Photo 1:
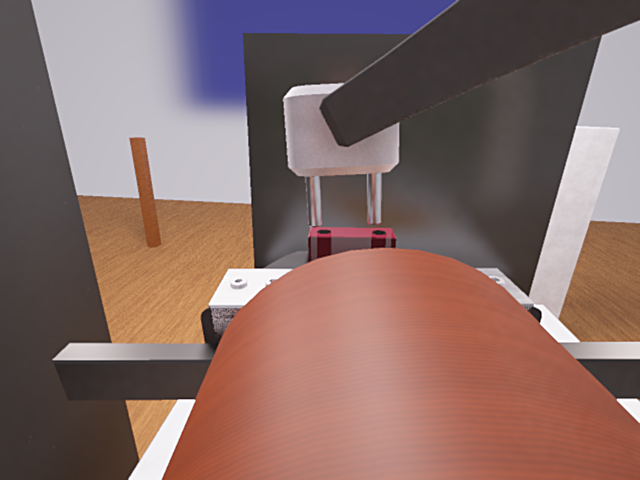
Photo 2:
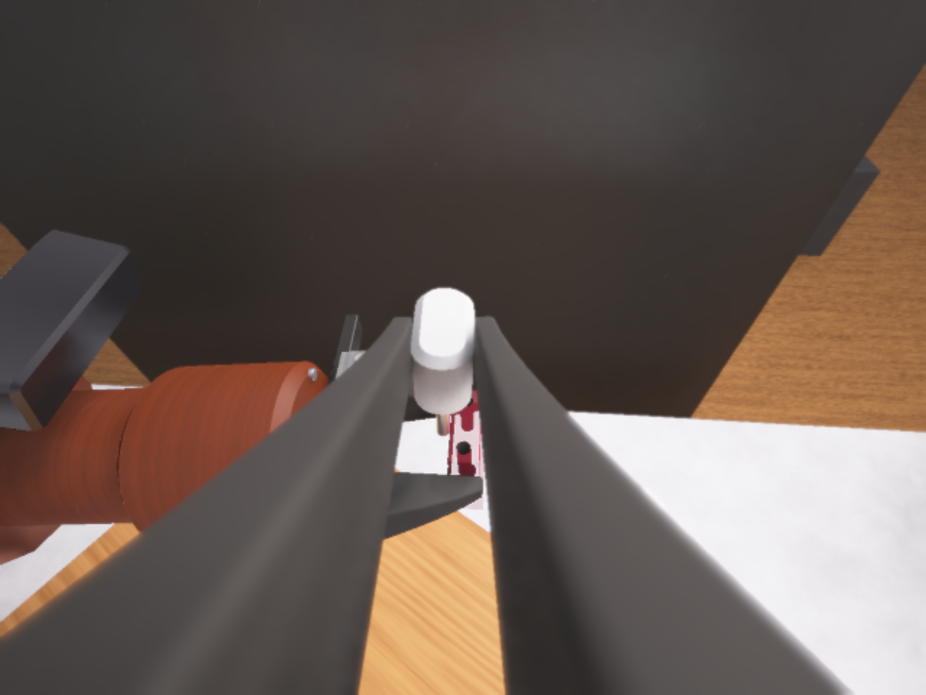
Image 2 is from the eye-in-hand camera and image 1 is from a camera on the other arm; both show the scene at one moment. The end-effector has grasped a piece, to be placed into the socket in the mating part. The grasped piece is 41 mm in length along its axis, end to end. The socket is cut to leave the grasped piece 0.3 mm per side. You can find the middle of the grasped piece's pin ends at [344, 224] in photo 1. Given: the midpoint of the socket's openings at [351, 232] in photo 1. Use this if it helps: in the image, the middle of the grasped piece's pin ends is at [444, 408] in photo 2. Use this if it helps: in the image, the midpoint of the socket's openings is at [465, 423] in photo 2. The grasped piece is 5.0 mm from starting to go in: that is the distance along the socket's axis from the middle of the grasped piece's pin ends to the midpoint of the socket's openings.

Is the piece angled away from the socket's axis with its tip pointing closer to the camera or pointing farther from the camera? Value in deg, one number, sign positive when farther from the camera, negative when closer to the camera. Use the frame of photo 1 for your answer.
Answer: -3

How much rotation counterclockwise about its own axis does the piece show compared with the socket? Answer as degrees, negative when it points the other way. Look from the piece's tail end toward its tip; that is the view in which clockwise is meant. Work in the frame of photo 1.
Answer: 3

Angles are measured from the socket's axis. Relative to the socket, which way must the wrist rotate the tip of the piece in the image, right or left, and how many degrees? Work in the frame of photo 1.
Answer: Left, 3 degrees

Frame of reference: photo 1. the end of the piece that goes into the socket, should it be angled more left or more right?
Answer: left

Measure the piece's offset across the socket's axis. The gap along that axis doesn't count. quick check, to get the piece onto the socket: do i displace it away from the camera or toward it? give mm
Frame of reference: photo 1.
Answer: away from the camera, 7 mm

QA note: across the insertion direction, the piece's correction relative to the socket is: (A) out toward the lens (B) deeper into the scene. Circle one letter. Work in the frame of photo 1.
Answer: B

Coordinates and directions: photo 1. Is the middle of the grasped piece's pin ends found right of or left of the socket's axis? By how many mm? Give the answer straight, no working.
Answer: Left, 2 mm

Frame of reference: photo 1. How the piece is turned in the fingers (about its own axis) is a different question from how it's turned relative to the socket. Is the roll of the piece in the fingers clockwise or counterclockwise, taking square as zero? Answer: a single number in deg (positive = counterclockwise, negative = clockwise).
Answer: -1
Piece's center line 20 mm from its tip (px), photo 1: [342, 161]
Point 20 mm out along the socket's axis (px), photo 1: [353, 174]
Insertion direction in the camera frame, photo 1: [0.01, 0.93, 0.36]
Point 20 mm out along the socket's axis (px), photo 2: [462, 388]
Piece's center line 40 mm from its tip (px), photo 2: [443, 321]
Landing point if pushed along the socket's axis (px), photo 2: [445, 416]
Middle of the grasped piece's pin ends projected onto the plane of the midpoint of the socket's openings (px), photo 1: [344, 239]

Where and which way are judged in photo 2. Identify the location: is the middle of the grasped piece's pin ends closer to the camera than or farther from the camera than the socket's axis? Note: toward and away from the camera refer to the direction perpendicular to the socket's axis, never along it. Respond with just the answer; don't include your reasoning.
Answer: Farther

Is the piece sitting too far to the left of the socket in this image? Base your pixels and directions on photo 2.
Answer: Yes

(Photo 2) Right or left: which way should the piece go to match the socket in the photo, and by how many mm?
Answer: Right, 7 mm
